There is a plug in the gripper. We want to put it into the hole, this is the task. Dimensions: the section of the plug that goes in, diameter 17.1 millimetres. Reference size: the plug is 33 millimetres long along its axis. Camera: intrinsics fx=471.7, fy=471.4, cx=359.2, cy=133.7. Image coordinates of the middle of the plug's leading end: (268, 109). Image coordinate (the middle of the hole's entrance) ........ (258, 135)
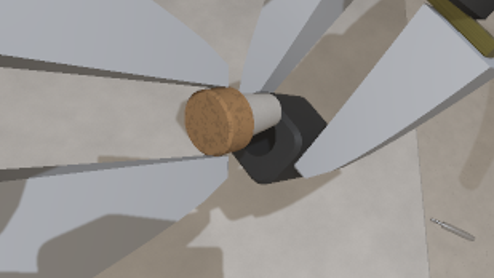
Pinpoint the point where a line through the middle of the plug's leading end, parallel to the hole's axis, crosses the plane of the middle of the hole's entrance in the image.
(270, 110)

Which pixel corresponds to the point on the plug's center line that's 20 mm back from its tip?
(232, 118)

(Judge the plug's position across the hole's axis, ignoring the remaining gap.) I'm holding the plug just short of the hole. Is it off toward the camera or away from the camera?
It's off toward the camera.

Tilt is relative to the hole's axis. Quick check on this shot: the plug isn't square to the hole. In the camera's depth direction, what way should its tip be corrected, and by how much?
Away from the camera, 8°

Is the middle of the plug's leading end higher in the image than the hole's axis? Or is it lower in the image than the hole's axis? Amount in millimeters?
10.5 mm higher

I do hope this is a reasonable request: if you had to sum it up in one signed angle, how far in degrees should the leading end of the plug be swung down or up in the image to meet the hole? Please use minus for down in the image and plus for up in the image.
-11°

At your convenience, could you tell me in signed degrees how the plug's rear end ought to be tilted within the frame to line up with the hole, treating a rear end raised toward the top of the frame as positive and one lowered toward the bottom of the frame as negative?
+11°

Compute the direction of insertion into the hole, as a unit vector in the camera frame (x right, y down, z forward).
[0.38, -0.02, 0.92]

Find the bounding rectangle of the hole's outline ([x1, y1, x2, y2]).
[240, 114, 276, 156]

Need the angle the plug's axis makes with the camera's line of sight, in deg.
42

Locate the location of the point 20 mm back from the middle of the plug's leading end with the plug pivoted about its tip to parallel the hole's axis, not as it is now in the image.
(237, 108)

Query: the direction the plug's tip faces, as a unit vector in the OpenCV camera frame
[0.50, -0.19, 0.84]
